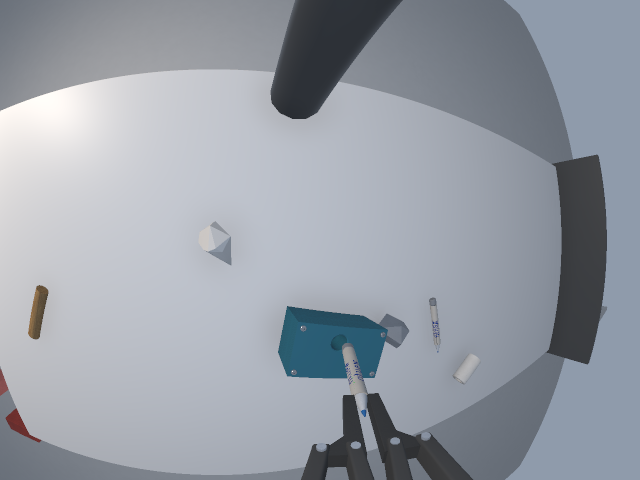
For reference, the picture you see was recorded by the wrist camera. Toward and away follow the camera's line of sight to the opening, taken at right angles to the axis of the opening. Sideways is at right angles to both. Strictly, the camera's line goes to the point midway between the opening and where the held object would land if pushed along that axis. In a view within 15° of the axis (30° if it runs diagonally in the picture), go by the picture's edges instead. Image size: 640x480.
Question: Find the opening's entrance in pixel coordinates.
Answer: (339, 343)

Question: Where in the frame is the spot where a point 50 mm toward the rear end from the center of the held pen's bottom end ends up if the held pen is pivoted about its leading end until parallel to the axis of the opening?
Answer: (375, 373)

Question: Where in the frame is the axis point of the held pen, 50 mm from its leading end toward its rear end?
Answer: (355, 377)

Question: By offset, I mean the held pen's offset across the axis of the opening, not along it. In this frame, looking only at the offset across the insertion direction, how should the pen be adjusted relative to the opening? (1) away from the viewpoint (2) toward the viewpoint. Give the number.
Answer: 1

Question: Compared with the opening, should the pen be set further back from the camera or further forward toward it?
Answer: Further back

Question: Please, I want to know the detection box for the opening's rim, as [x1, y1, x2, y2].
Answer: [331, 335, 347, 350]

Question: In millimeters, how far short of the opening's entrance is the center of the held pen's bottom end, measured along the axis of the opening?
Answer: 24 mm

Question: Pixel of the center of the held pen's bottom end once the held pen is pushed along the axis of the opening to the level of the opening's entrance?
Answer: (337, 338)

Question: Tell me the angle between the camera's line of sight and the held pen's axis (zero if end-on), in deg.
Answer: 26°

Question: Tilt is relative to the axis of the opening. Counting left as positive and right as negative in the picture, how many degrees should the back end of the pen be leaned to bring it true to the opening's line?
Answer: -14°

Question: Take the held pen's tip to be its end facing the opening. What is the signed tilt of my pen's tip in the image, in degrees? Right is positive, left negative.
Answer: 14°

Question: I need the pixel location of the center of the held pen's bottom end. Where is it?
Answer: (347, 347)
